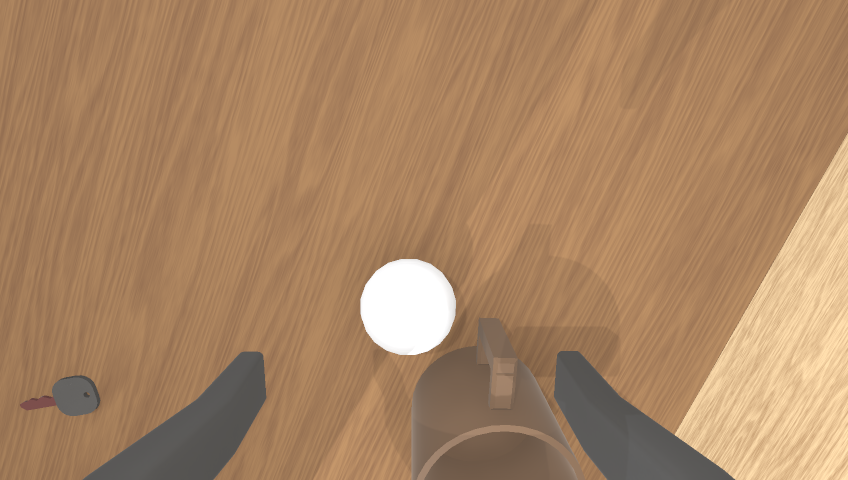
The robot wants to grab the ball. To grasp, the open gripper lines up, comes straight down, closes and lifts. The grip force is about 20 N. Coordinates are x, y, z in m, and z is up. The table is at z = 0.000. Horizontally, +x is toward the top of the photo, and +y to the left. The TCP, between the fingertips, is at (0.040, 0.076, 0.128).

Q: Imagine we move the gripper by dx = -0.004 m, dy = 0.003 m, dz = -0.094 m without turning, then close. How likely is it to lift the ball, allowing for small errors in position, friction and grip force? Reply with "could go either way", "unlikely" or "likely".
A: likely

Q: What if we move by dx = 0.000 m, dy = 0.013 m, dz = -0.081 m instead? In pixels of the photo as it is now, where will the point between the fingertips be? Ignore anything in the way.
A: (387, 300)

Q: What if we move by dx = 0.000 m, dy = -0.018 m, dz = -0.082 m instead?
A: (445, 299)

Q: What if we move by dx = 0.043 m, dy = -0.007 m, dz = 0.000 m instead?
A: (430, 261)

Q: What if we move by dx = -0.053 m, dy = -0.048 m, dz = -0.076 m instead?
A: (500, 393)

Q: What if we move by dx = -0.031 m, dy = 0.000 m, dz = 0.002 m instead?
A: (411, 456)

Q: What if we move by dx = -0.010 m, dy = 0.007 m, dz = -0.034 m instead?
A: (394, 358)

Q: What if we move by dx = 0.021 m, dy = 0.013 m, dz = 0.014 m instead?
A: (369, 338)

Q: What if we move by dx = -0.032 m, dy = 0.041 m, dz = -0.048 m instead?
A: (324, 388)
